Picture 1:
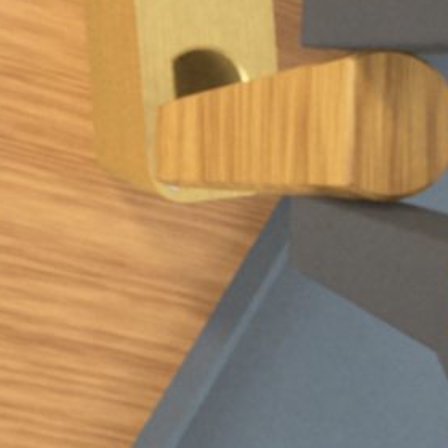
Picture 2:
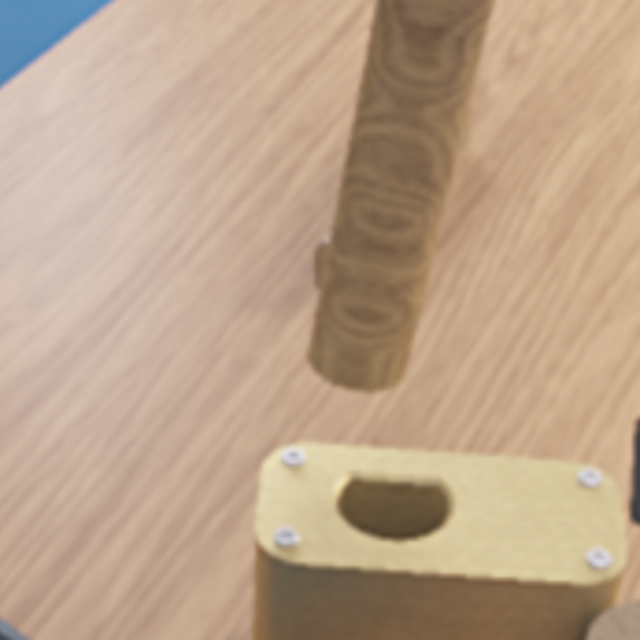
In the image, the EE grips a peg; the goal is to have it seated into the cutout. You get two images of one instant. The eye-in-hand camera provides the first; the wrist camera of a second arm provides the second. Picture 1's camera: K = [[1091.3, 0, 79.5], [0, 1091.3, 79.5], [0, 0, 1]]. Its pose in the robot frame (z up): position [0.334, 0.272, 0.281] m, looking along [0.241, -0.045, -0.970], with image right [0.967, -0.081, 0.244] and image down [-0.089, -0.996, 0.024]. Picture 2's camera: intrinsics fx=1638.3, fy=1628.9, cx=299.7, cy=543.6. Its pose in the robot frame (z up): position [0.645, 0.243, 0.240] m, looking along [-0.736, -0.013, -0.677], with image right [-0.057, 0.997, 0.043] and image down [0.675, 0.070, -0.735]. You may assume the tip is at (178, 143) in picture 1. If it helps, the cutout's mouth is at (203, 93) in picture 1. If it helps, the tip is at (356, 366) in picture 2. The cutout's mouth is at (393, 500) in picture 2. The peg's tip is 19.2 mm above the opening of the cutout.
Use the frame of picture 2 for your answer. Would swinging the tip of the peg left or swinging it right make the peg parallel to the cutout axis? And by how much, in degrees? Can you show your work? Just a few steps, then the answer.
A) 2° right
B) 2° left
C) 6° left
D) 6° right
Tip at (356, 366)
50 mm back along its center line: (412, 105)
If it were straight, that would be at (376, 113)
The difference has a component of 34.6 px right
At about 6.28 px/mm, that's 34.6 / 6.28 = 5.5 mm
Its rear end leans asin(5.5 / 50) = 6° that way, so its tip points left
Answer: D

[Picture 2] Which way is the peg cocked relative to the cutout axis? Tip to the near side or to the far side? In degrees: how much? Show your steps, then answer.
Tip at (356, 366)
50 mm back along its center line: (412, 105)
If it were straight, that would be at (376, 113)
The difference has a component of 13.0 px to the far side
At about 2.98 px/mm, that's 13.0 / 2.98 = 4.4 mm
Its rear end leans asin(4.4 / 50) = 5° that way, so its tip points to the near side
Answer: 5° to the near side

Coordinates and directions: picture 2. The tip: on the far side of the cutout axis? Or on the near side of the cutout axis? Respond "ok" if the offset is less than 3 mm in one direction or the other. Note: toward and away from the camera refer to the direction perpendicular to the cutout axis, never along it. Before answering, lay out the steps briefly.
Picture 2: tip at (356, 366), cutout at (393, 500)
Picture 1: tip at (178, 143), cutout at (203, 93)
Let g be the gap along the axis, d the offset away from picture 2's camera, and s the offset to the right in picture 2
s ≈ -9.0 mm
In picture 2 it looks 23.1 mm out along the axis: 0.76 g + 0.65 d + 0.01 s = 23.1
In picture 1 it looks -4.2 mm out along the axis: 0.35 g - 0.92 d - 0.14 s = -4.2
Solving: g = 19.2 mm, d = 13.2 mm
Answer: far side

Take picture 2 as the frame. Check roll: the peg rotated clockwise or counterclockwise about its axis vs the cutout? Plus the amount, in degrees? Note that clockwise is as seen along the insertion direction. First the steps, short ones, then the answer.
Across its tip, its midline runs from (311, 356) to (400, 377)
Matched to the cutout, that would run from (310, 359) to (401, 374)
So it's rolled about 8° clockwise
Answer: 8° clockwise
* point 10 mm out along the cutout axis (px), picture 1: (220, 95)
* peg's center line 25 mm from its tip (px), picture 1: (210, 140)
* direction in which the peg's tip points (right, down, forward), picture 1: [-0.15, 0.08, 0.99]
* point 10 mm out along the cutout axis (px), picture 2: (398, 457)
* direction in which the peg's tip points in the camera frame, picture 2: [-0.16, 0.78, 0.61]
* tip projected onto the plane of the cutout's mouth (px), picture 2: (349, 449)
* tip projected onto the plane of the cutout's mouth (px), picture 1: (150, 137)

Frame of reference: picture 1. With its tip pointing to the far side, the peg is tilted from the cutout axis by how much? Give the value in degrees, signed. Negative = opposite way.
6

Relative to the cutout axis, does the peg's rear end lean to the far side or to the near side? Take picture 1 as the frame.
near side
